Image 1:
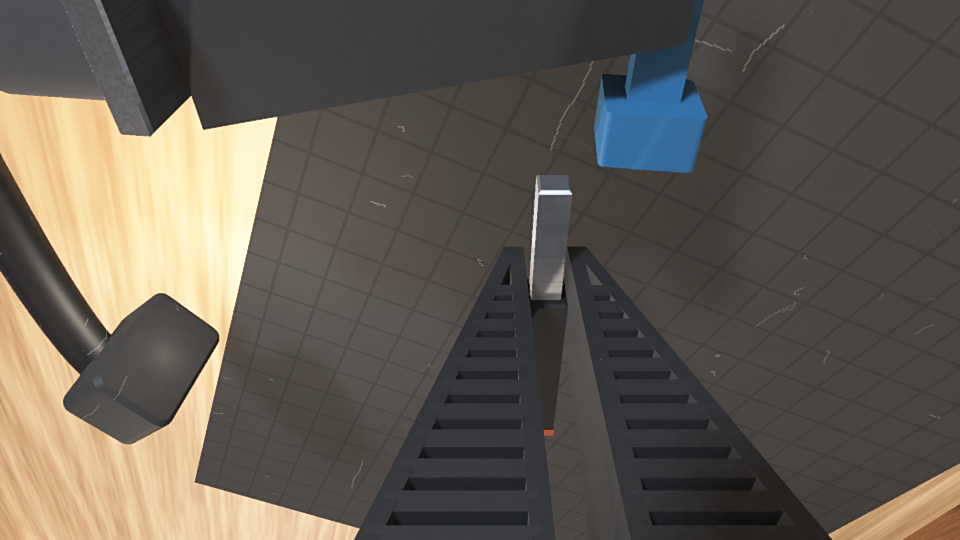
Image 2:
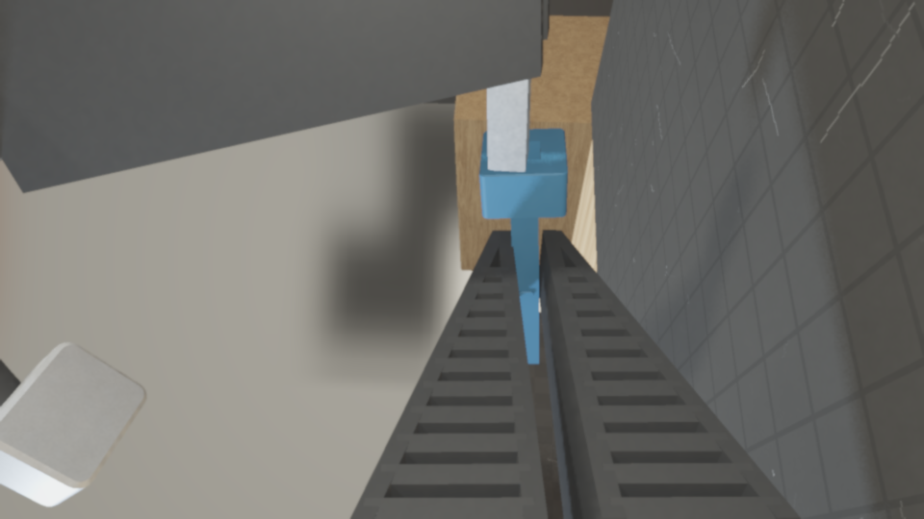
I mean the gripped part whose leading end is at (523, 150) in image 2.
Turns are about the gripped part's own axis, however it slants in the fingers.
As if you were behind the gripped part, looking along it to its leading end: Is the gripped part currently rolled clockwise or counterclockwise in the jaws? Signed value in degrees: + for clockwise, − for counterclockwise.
-4
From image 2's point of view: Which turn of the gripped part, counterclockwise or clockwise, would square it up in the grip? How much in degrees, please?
4° counterclockwise
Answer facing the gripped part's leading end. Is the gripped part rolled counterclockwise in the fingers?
No
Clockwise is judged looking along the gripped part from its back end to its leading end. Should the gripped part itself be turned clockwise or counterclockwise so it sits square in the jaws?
Clockwise
